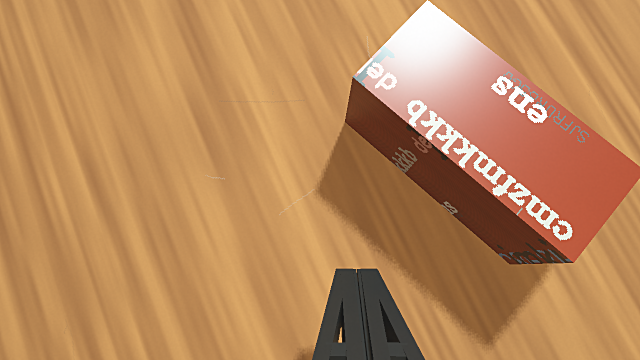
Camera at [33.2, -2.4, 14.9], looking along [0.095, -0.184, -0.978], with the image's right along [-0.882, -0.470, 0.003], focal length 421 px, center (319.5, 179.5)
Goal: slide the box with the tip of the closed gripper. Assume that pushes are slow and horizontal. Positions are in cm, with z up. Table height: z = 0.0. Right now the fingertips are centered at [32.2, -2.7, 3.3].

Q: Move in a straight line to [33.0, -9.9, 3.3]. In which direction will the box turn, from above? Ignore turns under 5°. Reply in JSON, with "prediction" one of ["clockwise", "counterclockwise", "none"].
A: {"prediction": "clockwise"}
